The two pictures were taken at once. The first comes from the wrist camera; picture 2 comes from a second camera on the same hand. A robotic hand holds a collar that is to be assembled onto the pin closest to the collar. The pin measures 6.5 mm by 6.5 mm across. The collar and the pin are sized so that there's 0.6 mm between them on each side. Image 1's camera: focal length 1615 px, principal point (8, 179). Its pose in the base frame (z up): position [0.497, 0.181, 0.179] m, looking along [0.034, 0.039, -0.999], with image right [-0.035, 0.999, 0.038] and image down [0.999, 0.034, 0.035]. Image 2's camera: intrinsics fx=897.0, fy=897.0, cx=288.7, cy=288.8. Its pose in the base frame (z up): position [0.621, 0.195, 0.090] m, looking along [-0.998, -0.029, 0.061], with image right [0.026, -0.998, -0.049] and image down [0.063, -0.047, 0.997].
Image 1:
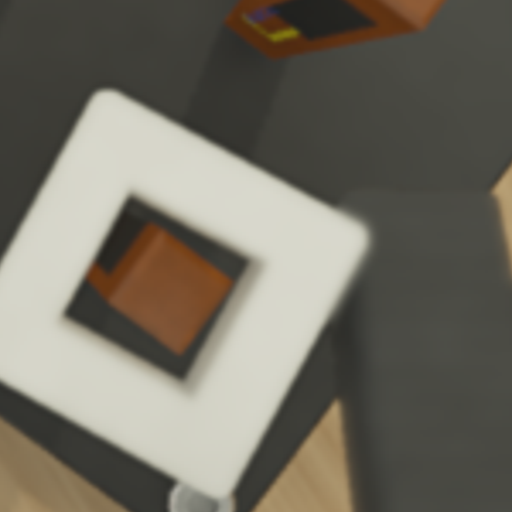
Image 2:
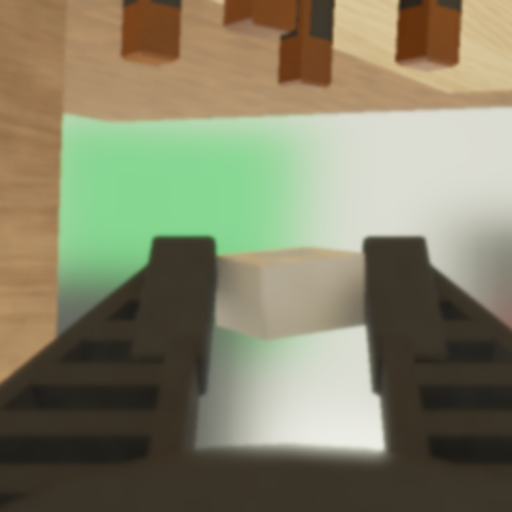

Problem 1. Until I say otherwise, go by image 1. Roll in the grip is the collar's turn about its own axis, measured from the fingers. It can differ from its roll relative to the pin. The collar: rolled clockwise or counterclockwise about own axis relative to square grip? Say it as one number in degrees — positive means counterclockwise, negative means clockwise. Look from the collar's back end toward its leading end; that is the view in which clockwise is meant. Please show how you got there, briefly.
Across its leading end, its midline runs from (89, 407) to (221, 167)
Square in the fingers, that would run from (154, 425) to (156, 151)
So it's rolled about 28° clockwise
Answer: -28
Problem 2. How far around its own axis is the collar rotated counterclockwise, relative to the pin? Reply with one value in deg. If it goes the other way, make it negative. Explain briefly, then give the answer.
Across its leading end, its midline runs from (89, 407) to (221, 167)
Matched to the pin, that would run from (73, 397) to (237, 178)
So it's rolled about 8° counterclockwise
Answer: 8
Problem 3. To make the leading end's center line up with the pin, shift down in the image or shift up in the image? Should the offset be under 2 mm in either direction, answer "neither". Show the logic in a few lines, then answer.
Leading end at (155, 287), pin at (172, 293)
Gap along the axis ≈ 27.2 mm
Pushed straight on, it lands at (105, 248)
Its miss has a component of 44.8 px up in the image
Scale that way ≈ 14.09 px/mm
Offset = 44.8 / 14.09 = 3.2 mm
Answer: Down
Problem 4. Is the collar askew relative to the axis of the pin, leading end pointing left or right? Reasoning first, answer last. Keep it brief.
Leading end at (155, 287)
10 mm back along its center line: (162, 293)
If it were straight, that would be at (182, 309)
The difference has a component of 20.1 px left
At about 20.87 px/mm, that's 20.1 / 20.87 = 1.0 mm
Its back end leans asin(1.0 / 10) = 6° that way, so its leading end points right
Answer: Right
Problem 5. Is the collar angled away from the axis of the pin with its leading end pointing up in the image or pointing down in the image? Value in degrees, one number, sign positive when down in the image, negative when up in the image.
4
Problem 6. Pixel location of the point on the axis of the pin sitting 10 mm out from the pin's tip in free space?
(193, 309)
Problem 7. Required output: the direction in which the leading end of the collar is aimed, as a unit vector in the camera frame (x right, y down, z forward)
[0.06, 0.04, 1.00]
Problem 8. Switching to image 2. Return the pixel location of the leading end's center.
(286, 253)
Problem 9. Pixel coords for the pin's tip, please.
(258, 31)
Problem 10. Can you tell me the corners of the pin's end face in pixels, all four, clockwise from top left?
(228, 31), (252, 24), (289, 32), (264, 38)
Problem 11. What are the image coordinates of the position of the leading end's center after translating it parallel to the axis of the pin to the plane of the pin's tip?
(297, 39)
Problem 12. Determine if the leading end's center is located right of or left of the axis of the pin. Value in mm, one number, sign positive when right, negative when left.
4.8
